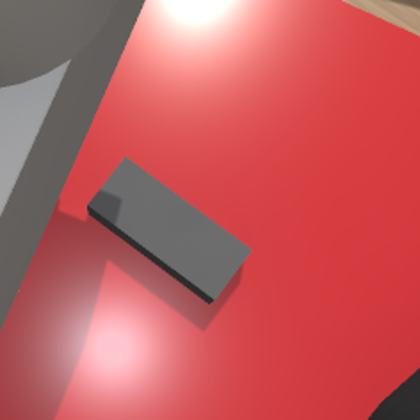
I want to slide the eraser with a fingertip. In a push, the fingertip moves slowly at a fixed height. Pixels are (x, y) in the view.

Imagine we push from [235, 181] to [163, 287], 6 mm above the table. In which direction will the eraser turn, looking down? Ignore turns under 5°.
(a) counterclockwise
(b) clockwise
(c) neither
b
